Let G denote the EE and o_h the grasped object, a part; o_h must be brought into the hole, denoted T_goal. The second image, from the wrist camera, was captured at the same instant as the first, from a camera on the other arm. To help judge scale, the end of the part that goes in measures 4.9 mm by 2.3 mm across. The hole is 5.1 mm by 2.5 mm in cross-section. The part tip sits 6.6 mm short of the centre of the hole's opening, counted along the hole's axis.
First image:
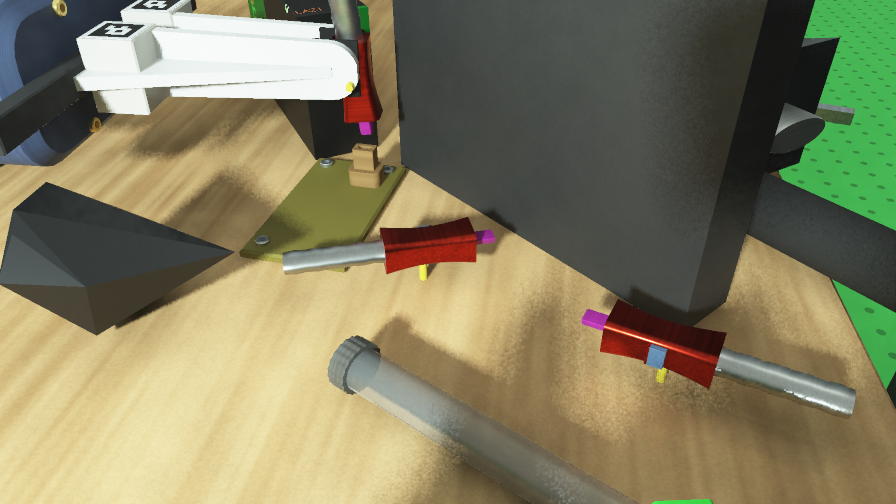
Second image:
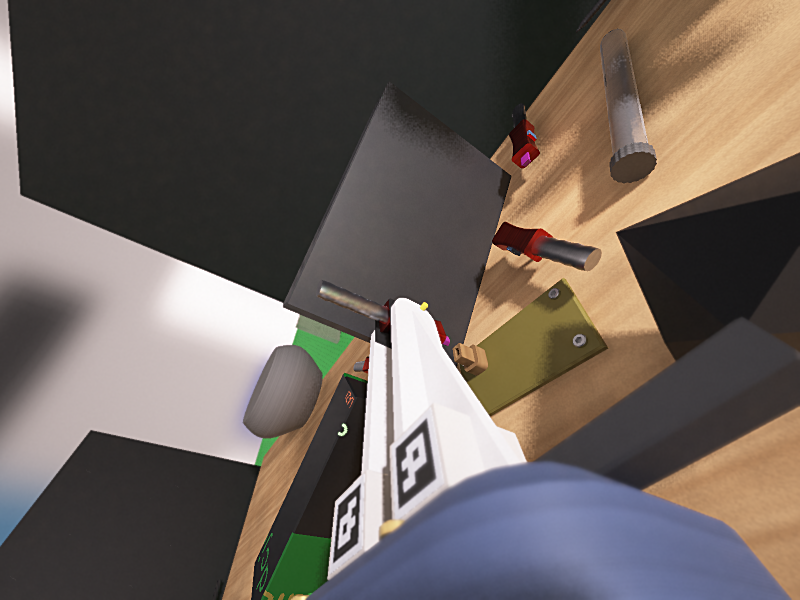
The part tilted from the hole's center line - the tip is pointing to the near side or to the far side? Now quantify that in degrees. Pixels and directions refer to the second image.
5° to the far side

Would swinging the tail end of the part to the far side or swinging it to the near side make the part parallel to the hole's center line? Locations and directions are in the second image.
far side

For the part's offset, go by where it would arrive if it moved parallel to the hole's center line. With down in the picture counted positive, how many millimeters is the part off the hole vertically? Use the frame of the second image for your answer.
-2.9 mm

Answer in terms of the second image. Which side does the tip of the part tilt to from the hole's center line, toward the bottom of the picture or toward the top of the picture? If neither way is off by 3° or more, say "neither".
neither

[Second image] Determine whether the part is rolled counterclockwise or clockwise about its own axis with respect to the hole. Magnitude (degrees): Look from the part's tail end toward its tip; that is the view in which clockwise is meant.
10° counterclockwise
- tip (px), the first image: (367, 133)
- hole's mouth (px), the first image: (364, 147)
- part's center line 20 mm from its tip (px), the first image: (356, 77)
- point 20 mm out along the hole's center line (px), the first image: (359, 93)
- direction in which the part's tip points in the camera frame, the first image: [0.10, 0.80, 0.59]
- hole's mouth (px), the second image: (457, 352)
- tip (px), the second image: (447, 340)
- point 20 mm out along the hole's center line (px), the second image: (420, 335)
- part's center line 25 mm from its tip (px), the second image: (401, 322)
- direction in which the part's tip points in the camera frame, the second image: [0.82, 0.37, 0.44]
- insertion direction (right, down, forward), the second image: [0.84, 0.41, 0.36]
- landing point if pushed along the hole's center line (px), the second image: (459, 346)
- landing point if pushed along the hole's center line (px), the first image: (368, 150)

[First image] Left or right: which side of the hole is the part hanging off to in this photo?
right

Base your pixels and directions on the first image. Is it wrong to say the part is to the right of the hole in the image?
No
